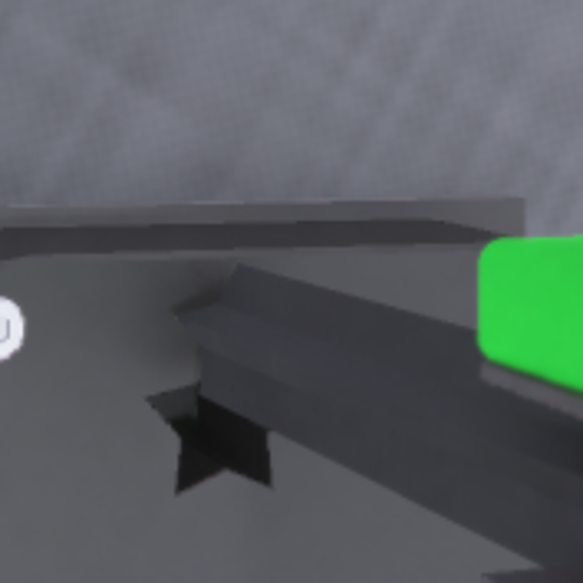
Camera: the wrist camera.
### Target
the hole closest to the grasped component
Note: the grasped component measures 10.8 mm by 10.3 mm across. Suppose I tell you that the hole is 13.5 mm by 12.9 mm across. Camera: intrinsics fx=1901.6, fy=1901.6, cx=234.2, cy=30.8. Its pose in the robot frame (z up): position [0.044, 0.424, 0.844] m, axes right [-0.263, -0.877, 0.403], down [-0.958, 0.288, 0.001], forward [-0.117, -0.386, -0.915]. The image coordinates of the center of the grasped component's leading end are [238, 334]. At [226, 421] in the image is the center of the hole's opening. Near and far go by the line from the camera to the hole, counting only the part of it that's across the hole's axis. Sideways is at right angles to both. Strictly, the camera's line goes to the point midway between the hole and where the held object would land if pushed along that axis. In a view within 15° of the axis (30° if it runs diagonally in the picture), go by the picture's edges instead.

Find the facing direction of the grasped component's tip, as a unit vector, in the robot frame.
[-0.04, -0.07, -1.00]

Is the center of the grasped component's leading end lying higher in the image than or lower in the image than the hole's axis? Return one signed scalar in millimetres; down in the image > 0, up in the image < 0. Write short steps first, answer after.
Tip at [238, 334], hole at [226, 421]
Gap along the axis ≈ 3.0 mm
Pushed straight in, it lands at [226, 328]
Its miss has a component of 82.1 px up in the image
Scale that way ≈ 12.37 px/mm
Offset = 82.1 / 12.37 = 6.6 mm
=> -6.6

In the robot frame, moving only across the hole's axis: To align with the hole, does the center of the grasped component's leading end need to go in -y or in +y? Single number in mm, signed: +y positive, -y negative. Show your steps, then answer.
Move down in the image ≈ 6.6 mm, along [-0.69, 0.72, -0.04]
Move away from the camera ≈ 3.7 mm, along [-0.72, -0.69, 0.07]
y: 6.6 × 0.72 + 3.7 × -0.69 = 2.2 mm
=> +2.2

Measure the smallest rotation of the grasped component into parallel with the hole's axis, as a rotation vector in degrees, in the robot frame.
[-1, -1, 0]
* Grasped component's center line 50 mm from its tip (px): [537, 449]
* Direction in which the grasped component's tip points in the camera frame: [-0.33, 0.02, 0.94]
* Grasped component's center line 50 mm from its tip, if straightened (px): [533, 469]
